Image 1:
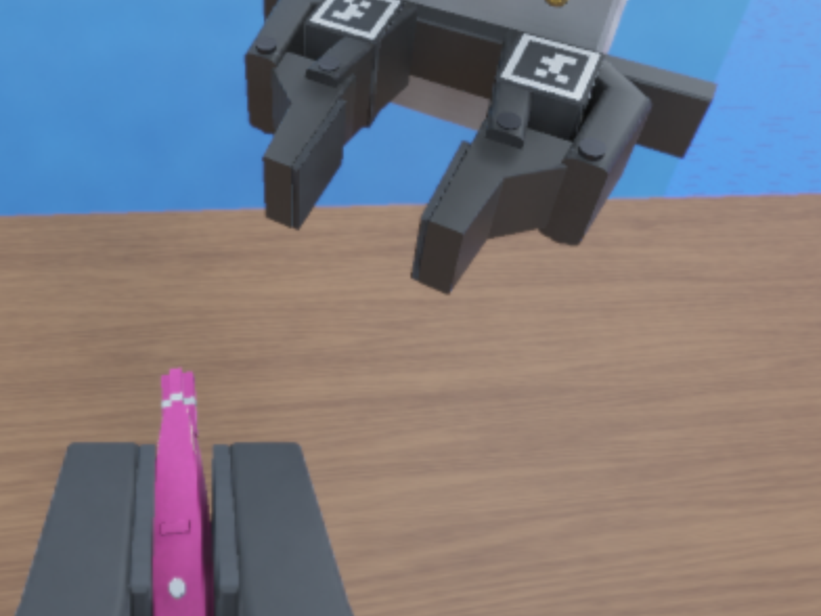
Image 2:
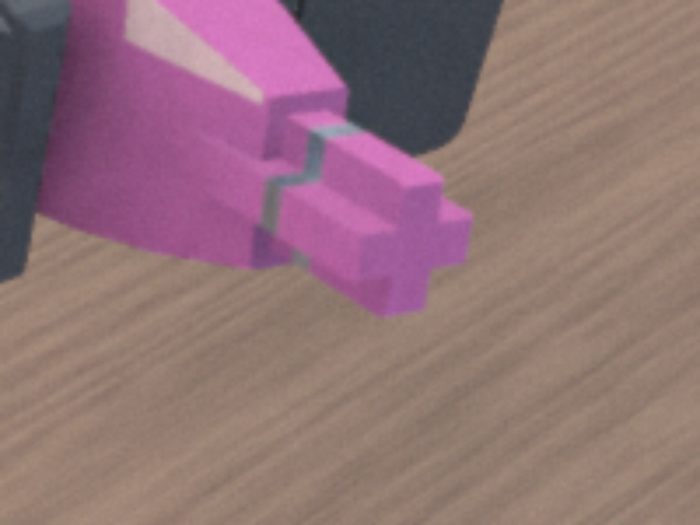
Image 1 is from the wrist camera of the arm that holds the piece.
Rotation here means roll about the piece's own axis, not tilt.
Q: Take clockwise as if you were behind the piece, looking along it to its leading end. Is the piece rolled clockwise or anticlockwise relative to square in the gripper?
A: anticlockwise
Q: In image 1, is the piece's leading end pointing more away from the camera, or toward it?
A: away
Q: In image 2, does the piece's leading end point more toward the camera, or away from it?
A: toward
